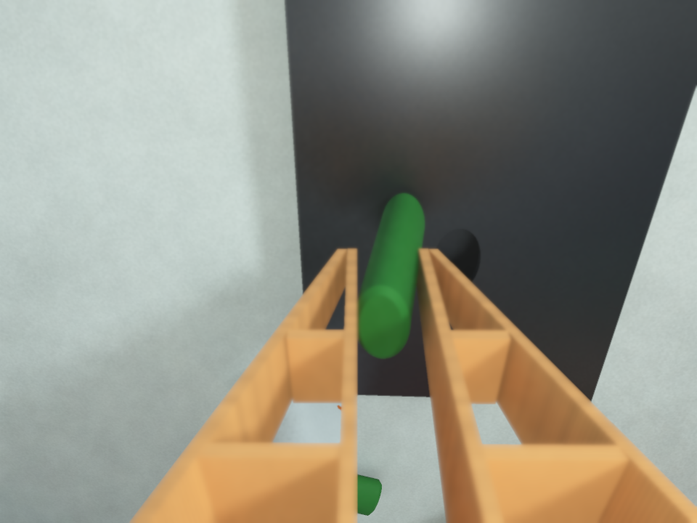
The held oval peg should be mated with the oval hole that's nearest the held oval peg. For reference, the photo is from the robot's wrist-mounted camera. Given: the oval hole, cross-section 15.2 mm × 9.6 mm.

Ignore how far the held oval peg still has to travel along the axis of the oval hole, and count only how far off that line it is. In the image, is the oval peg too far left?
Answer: Yes
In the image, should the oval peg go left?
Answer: No
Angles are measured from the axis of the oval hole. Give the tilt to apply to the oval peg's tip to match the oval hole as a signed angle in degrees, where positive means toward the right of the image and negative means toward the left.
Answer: -9°
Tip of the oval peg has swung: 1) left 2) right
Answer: 2
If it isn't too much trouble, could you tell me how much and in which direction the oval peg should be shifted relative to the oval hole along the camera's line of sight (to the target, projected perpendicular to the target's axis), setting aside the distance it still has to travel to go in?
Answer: 11 mm away from the camera
